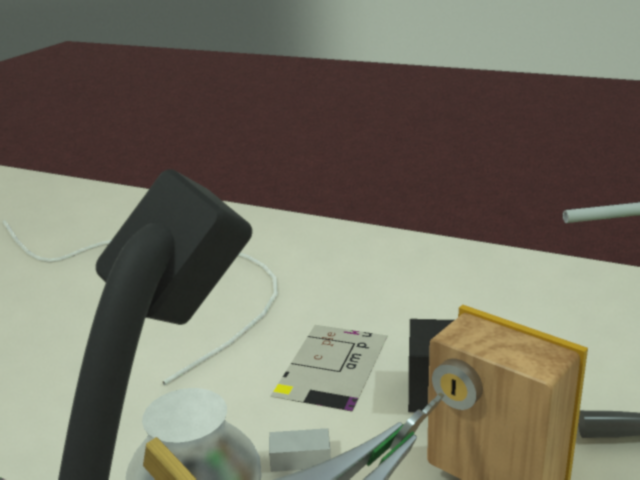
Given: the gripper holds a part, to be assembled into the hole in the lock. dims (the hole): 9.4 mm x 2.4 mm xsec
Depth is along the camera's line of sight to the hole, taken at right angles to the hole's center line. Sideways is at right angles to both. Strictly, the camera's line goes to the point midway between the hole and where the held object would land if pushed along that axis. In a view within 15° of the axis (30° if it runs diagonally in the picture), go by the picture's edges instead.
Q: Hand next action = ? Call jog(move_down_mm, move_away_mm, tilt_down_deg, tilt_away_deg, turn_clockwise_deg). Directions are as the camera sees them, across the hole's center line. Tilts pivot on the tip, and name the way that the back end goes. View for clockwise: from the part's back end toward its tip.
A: jog(1.0, -0.7, -2, 1, -21)
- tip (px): (441, 395)
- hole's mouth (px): (453, 387)
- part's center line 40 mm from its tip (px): (396, 442)
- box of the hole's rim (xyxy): [451, 378, 456, 396]
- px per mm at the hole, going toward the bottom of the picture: 2.2
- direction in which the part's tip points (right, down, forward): [0.60, -0.38, 0.70]

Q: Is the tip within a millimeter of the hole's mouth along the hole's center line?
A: no
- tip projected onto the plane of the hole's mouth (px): (451, 386)
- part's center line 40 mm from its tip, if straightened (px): (393, 441)
